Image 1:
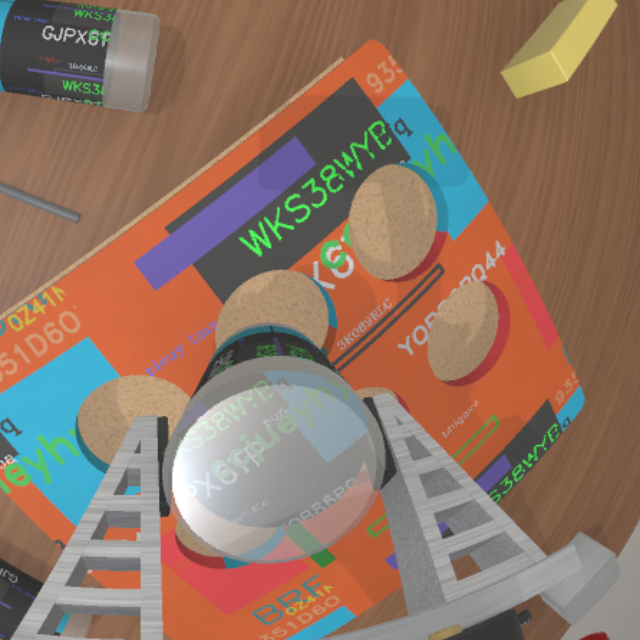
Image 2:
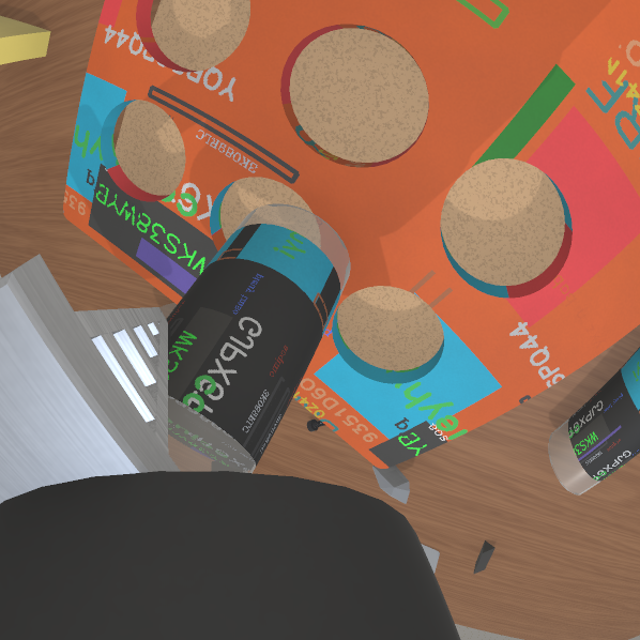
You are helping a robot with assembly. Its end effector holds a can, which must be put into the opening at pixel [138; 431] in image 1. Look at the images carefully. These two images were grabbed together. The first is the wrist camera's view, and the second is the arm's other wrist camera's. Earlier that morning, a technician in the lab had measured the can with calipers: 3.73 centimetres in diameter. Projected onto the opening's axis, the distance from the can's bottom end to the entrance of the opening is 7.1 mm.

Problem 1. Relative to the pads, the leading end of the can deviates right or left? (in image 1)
Right

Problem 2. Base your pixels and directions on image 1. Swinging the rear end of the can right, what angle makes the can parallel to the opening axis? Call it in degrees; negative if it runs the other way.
10

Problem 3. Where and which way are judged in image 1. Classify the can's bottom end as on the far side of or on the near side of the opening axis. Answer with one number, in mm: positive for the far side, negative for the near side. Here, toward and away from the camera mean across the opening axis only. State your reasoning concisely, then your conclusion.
Image 1: leading end at [265, 378], opening at [138, 431]
Image 2: leading end at [295, 250], opening at [387, 338]
Let g be the gap along the axis, d the offset away from image 1's camera, and s the offset to the right in image 1
s ≈ 44.1 mm
In image 1 it looks -15.2 mm out along the axis: 0.44 g + 0.86 d - 0.26 s = -15.2
In image 2 it looks -19.1 mm out along the axis: 0.6 g - 0.5 d - 0.62 s = -19.1
Solving: g = 7.1 mm, d = -8.0 mm
=> -8.0

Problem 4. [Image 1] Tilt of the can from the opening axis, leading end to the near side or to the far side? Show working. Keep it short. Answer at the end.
Leading end at [265, 378]
50 mm back along its center line: [270, 424]
If it were straight, that would be at [318, 447]
The difference has a component of 35.0 px to the near side
At about 3.63 px/mm, that's 35.0 / 3.63 = 9.6 mm
Its rear end leans asin(9.6 / 50) = 11° that way, so its leading end points to the far side
=> Far side
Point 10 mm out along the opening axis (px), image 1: [138, 444]
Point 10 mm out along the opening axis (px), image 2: [382, 356]
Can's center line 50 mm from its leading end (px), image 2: [217, 377]
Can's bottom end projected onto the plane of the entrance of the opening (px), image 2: [302, 242]
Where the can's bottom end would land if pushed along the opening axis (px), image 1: [260, 371]

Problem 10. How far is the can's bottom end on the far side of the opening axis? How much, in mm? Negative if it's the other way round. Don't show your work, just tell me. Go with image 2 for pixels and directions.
-19.8

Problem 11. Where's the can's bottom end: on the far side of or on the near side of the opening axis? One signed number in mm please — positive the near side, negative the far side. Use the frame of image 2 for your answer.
19.8
